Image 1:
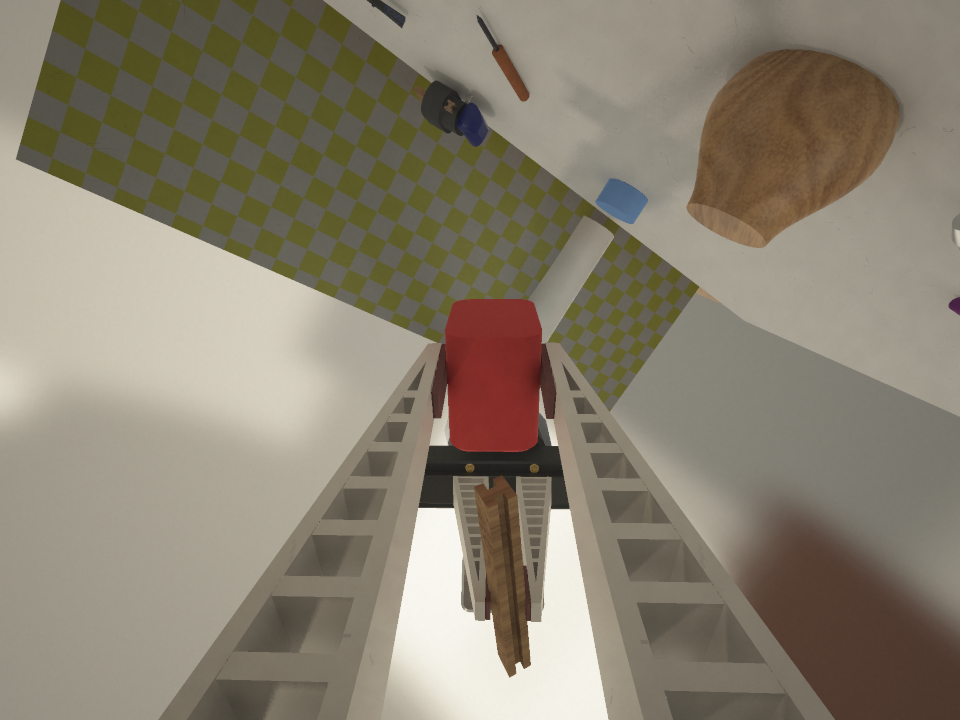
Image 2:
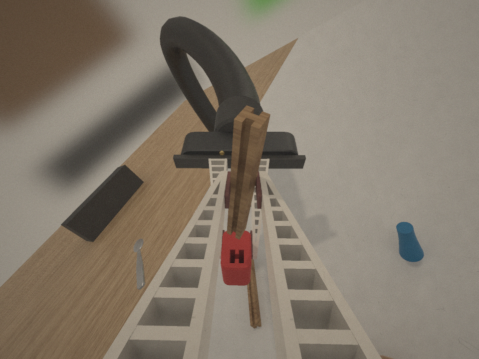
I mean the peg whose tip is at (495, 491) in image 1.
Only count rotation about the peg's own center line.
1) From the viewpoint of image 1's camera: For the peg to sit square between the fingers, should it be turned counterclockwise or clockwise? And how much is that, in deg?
clockwise, 27 deg
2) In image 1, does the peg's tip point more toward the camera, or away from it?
toward
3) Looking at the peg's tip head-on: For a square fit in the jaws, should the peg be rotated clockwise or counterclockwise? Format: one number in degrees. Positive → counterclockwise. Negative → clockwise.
-27
